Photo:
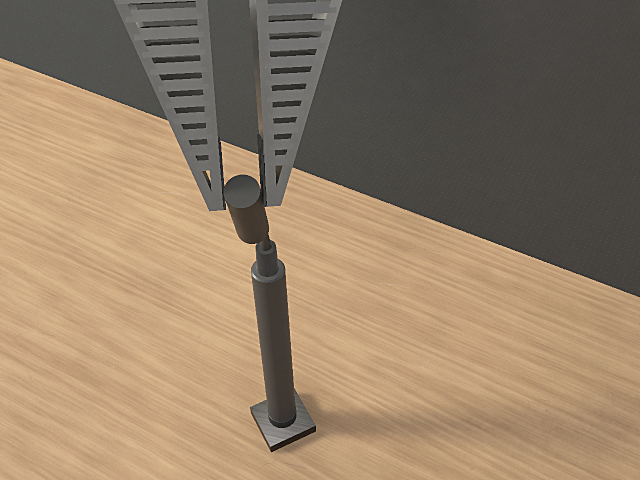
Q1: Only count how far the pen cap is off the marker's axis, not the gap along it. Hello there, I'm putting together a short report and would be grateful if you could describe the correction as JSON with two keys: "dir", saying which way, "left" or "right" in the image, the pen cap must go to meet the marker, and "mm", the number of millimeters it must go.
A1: {"dir": "right", "mm": 4}
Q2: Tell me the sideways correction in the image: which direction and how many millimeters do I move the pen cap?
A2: Right, 4 mm
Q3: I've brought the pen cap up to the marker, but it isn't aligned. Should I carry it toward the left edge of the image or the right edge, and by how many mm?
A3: The right edge, 4 mm
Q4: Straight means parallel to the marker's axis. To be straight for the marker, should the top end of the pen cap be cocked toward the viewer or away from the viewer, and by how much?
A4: Away from the viewer, 22°
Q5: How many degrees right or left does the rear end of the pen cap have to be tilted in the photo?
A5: 4° right.
